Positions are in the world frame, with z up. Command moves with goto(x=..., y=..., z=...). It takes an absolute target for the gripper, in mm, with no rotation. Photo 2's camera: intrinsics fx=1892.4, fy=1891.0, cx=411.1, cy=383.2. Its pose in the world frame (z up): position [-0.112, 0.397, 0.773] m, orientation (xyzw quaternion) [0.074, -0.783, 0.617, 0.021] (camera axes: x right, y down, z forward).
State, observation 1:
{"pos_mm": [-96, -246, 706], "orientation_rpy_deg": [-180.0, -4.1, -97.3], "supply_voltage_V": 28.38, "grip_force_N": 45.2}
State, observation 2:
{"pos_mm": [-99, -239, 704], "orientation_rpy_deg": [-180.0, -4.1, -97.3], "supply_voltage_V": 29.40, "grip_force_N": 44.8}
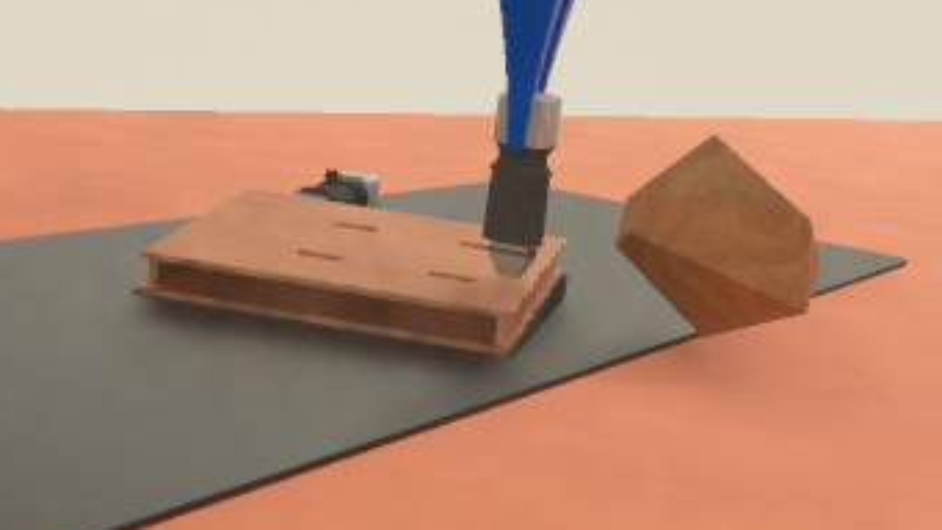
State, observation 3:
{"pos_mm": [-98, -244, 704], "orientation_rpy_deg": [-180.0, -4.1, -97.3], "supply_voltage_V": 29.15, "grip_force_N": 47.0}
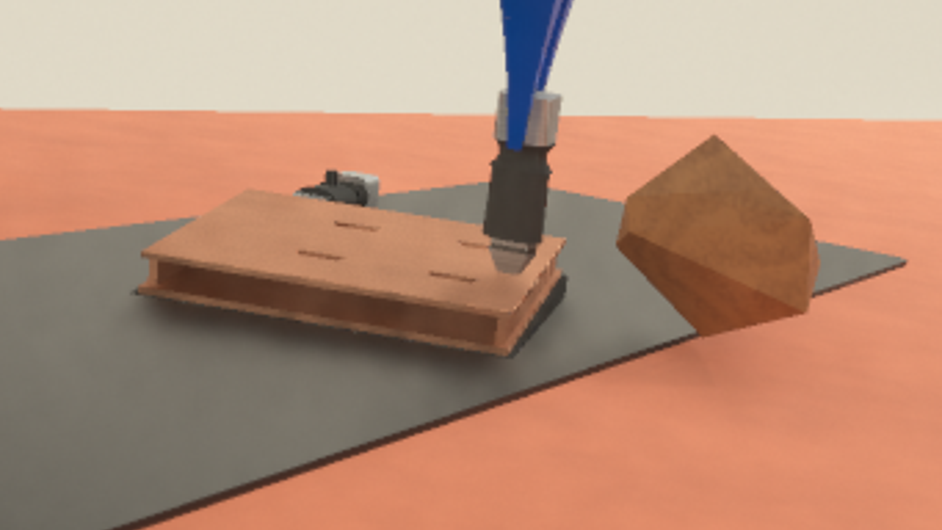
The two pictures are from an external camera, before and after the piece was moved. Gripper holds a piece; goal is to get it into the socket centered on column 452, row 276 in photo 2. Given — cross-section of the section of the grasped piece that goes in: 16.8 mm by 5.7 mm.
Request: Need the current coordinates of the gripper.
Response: [-98, -244, 704]

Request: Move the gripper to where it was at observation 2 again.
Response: goto(x=-99, y=-239, z=704)
